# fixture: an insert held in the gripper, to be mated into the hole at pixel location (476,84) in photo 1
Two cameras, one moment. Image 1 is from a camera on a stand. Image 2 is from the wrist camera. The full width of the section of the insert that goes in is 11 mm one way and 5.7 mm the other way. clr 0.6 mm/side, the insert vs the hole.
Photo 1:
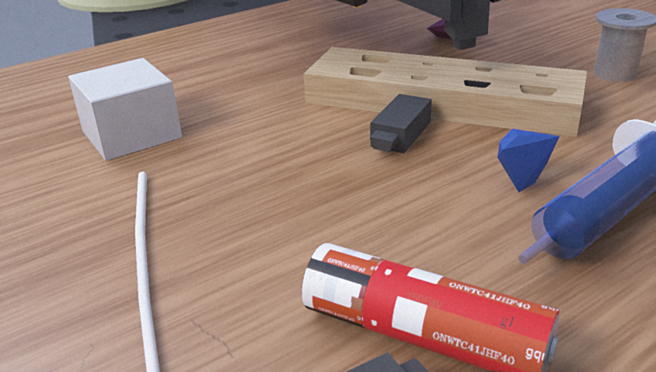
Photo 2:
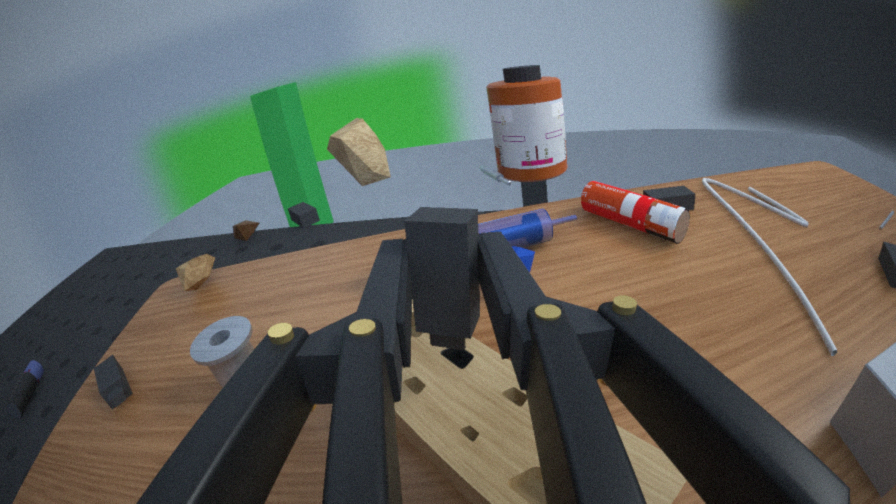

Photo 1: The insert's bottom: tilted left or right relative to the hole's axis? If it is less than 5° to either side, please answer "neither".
neither
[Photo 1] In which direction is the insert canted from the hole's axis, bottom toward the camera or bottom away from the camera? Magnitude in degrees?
8.1° away
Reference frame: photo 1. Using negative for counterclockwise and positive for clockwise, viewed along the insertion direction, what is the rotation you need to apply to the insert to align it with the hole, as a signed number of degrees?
+35.2°
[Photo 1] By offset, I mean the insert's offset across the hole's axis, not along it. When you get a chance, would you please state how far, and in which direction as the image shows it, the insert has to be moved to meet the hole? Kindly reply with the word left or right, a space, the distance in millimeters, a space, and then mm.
right 6 mm
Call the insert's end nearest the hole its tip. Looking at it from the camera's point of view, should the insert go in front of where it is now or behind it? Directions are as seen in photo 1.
front
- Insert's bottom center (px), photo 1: (465, 46)
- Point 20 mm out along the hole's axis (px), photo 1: (479, 42)
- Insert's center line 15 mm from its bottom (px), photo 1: (466, 16)
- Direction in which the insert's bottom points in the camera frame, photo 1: [0.09, 0.77, 0.63]
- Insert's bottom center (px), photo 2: (449, 342)
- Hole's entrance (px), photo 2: (458, 355)
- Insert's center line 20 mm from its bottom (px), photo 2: (446, 284)
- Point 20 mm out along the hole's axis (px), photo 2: (448, 310)
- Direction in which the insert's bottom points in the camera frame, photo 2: [0.05, 0.92, 0.40]
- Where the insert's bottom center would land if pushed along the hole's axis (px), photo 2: (457, 376)
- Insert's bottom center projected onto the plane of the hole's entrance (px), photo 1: (463, 77)
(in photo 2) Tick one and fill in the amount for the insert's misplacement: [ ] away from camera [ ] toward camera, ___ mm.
Toward camera, 10 mm
